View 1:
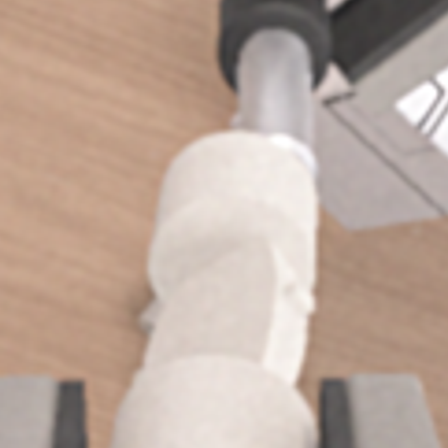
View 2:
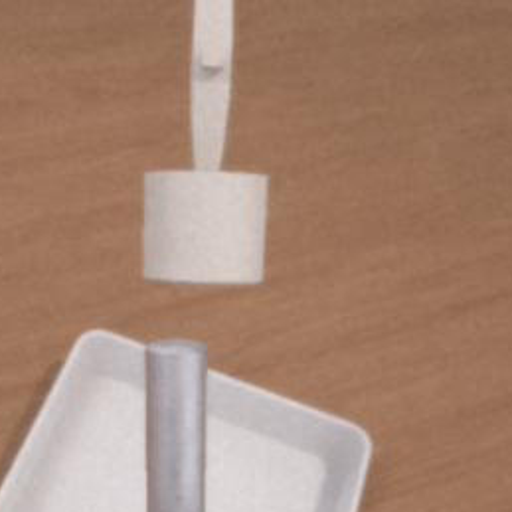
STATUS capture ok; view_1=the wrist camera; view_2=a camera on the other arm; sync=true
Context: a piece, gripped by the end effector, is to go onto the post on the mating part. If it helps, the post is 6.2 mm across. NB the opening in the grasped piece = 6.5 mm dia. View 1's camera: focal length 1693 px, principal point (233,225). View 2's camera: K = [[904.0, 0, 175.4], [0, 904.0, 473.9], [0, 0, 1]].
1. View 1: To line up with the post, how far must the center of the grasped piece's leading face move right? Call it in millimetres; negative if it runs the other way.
3.0
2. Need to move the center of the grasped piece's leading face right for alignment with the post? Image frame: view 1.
Yes
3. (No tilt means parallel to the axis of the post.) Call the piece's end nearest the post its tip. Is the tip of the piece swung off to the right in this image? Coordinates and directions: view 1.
Yes.
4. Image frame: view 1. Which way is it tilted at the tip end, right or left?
right
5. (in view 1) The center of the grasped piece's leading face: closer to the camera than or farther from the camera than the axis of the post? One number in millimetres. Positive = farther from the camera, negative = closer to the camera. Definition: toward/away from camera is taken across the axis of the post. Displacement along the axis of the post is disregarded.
-1.1
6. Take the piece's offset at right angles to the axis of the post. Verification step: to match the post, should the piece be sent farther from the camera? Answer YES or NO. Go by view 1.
YES
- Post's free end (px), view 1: (276,175)
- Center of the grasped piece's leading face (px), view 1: (238,199)
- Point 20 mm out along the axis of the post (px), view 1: (279,315)
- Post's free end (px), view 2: (175,343)
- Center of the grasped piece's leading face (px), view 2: (202,280)
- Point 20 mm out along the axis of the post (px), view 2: (175,126)
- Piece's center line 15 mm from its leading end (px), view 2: (208,117)
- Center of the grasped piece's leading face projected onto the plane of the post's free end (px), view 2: (201,340)
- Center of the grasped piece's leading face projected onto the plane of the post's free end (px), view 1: (239,162)
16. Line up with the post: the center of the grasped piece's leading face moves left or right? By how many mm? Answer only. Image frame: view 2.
2.6 mm left
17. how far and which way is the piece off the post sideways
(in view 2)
2.6 mm right
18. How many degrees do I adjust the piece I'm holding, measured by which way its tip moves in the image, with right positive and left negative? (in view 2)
2°
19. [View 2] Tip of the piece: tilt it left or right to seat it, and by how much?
Right by 2°
